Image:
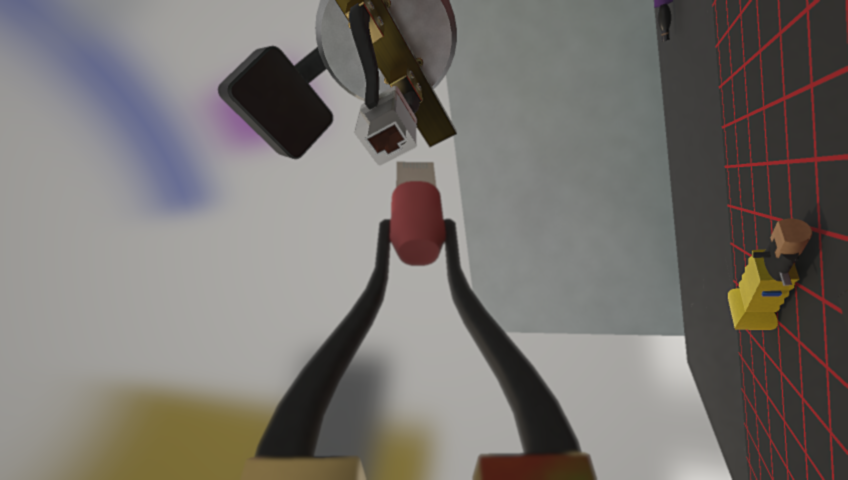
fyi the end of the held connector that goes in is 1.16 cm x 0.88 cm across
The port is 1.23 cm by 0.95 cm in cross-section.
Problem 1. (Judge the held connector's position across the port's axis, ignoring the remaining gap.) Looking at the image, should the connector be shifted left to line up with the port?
Yes

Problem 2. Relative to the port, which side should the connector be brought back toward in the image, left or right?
Left

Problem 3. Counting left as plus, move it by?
10.6 mm

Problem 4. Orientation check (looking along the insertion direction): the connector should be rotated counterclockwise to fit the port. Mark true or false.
True

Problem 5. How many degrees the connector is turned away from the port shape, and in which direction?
31° clockwise

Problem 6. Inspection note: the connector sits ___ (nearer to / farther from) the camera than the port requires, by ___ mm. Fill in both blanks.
Nearer to, 4.4 mm

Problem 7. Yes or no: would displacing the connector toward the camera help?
No
